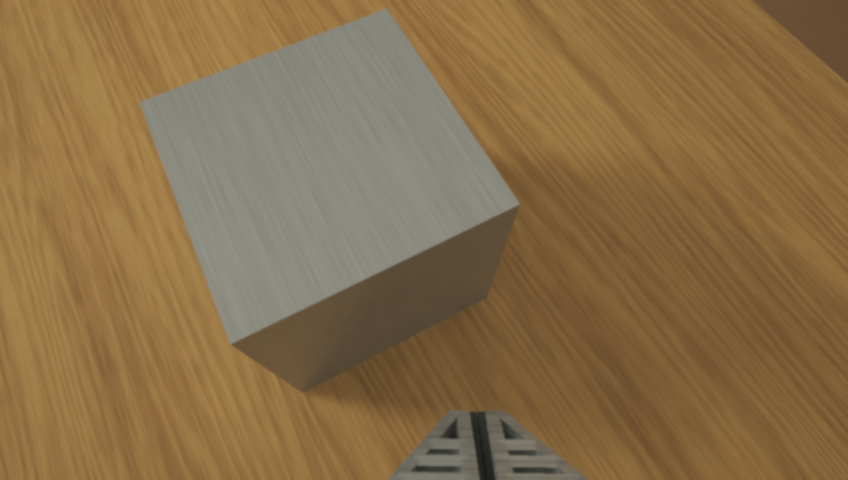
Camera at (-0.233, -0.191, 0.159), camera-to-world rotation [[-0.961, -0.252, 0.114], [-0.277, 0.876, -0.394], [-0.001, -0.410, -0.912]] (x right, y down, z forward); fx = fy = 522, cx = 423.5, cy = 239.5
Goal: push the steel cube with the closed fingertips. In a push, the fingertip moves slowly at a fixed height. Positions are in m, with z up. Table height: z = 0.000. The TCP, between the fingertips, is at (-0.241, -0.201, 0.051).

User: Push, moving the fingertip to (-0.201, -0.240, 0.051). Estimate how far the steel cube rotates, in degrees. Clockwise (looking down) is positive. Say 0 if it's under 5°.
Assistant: 0
